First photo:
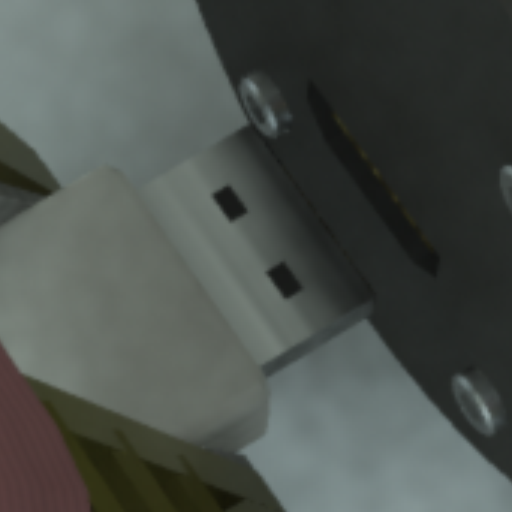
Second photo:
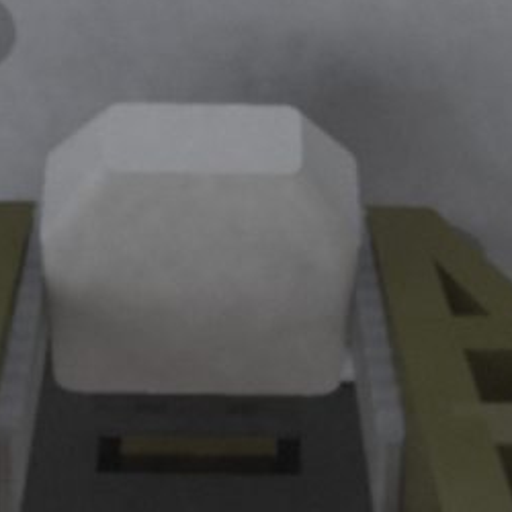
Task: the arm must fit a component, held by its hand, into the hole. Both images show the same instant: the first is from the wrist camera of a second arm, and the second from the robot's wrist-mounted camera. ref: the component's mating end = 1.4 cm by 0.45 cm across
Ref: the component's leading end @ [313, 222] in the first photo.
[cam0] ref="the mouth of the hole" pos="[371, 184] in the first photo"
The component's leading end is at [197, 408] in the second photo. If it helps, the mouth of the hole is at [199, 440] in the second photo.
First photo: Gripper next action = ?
It's lined up and straight, so push it straight in.
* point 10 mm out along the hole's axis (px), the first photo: [237, 264]
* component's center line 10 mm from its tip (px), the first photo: [178, 303]
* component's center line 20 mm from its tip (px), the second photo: [200, 250]
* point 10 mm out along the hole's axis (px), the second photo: [200, 369]
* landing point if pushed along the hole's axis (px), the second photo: [196, 438]
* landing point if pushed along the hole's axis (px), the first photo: [372, 187]
